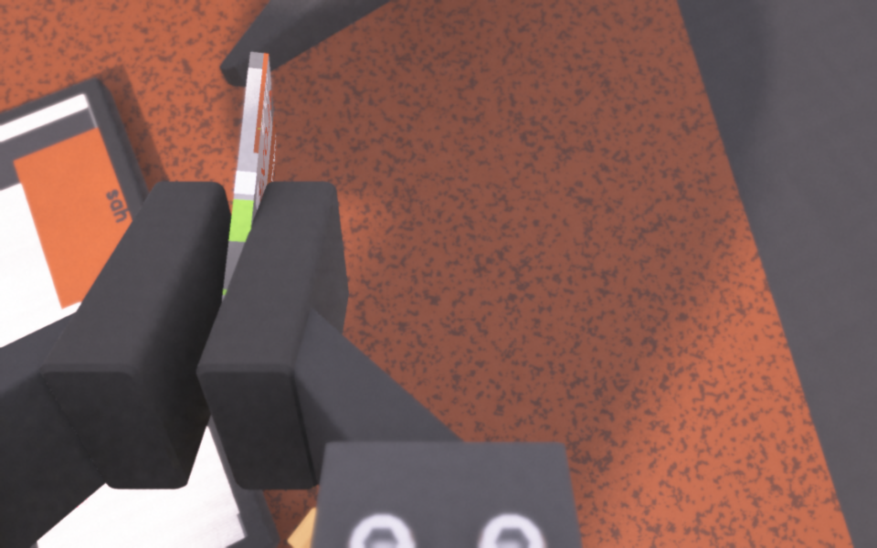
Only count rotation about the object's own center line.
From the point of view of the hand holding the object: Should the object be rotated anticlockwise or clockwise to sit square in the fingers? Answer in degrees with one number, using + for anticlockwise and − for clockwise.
+11
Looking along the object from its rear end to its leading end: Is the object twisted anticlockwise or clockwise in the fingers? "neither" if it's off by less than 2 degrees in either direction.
clockwise
